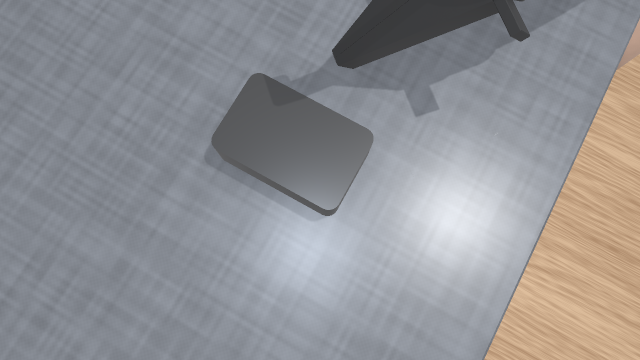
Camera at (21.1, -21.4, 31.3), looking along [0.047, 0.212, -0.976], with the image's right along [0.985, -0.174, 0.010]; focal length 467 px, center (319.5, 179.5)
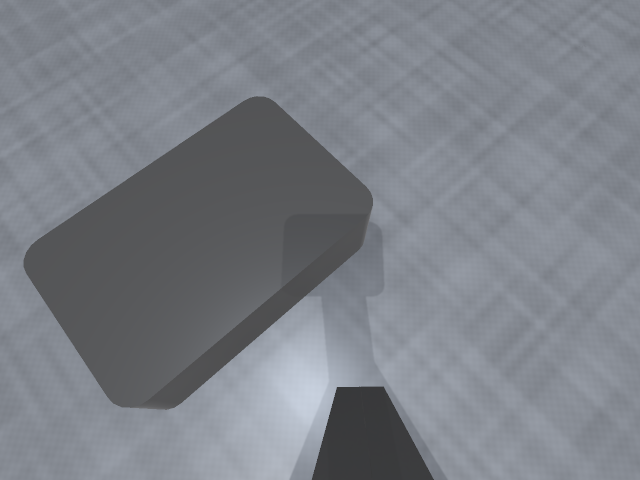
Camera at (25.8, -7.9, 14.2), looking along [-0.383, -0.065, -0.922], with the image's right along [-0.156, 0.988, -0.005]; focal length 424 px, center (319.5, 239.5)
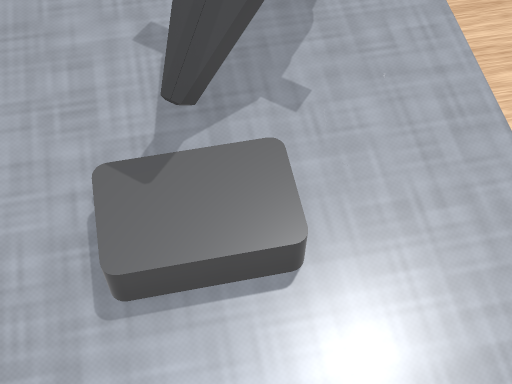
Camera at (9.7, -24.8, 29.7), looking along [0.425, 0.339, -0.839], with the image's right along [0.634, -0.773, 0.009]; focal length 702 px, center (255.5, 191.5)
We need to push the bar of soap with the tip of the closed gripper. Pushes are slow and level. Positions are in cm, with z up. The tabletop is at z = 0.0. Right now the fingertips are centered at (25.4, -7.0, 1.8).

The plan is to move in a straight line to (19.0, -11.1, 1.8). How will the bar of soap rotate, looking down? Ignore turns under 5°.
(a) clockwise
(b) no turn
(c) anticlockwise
c

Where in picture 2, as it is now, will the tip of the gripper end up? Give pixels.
(259, 185)

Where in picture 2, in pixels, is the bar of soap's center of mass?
(213, 245)
